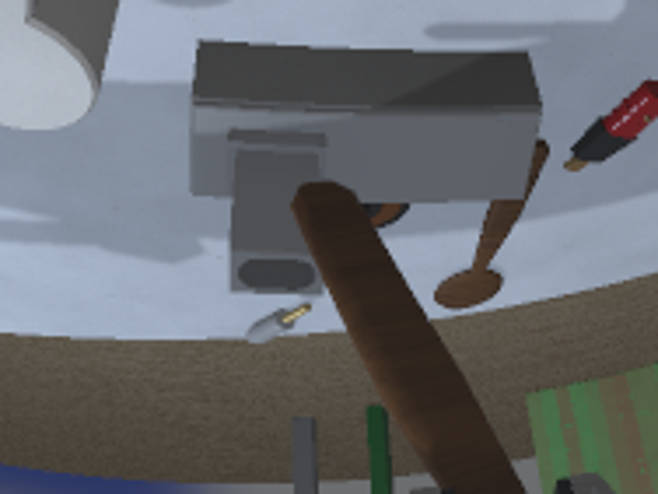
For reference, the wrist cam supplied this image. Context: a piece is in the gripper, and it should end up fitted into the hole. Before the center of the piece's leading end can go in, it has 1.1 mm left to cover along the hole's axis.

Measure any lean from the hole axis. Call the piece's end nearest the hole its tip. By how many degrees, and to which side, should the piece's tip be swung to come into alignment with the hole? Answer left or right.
15 degrees, right

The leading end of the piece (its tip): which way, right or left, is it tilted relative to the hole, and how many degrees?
Left, 15°

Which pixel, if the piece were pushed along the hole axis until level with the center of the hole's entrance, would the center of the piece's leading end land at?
[316, 184]

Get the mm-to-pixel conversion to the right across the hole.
5.2

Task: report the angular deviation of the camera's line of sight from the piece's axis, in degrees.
44

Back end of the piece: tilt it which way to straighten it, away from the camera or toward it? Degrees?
Toward the camera, 5°

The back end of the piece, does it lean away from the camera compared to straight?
Yes

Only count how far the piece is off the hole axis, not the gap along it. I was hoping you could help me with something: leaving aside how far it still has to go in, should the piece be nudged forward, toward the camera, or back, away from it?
back

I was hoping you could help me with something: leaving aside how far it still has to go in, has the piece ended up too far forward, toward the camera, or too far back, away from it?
forward

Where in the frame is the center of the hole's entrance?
[277, 274]

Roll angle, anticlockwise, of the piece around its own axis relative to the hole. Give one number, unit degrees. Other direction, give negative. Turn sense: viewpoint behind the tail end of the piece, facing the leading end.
-1

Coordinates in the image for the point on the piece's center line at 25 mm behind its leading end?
[366, 284]

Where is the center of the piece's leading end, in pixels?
[316, 188]

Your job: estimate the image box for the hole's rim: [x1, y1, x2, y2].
[238, 258, 315, 289]
